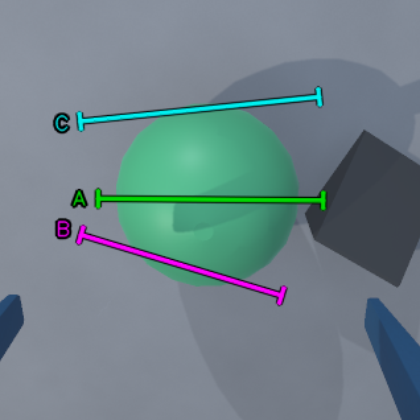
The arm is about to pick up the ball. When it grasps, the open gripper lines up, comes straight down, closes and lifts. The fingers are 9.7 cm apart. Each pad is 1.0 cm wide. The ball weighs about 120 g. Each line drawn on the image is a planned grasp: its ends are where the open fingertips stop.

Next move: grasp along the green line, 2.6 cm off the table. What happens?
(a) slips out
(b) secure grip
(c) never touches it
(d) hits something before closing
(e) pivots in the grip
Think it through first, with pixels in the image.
Open fingertips: [98, 198] and [323, 200]
Way in: clear.
The fingers overlap it by 4.7 cm from their tips.
Width at the pads: 7.2 cm
Once gripped, the pads press on it head-on.
Weight: about 120 g
Center of mass: [208, 196], 0.5 cm horizontally from the middle of where it's gripped
The pads can hold that.
Answer: b
